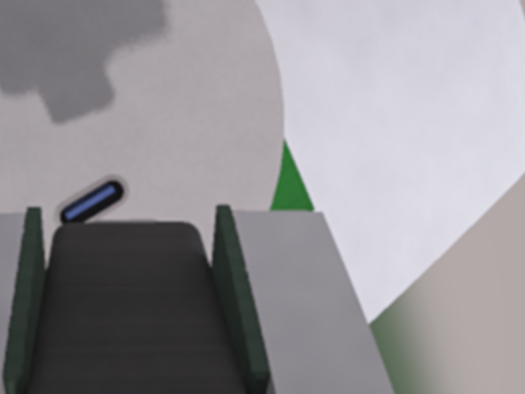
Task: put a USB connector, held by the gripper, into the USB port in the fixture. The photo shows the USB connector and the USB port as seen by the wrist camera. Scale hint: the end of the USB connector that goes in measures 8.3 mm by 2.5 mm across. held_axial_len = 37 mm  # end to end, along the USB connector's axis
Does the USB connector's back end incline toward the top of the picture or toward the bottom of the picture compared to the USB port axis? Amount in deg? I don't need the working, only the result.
down, 7 deg

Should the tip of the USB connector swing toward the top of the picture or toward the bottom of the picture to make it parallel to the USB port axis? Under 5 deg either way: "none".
down

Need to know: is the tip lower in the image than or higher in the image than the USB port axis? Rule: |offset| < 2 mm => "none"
none

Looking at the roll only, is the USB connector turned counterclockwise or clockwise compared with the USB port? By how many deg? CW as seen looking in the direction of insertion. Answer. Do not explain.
clockwise, 27 deg

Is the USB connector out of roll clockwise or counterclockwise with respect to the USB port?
clockwise

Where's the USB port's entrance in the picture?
(91, 204)

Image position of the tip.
(125, 229)

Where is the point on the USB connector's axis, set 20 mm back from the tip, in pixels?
(130, 316)

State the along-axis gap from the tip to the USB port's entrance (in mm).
11 mm

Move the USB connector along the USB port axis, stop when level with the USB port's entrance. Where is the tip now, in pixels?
(101, 207)

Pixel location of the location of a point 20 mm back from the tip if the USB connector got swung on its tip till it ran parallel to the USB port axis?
(188, 287)

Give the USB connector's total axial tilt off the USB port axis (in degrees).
16 deg
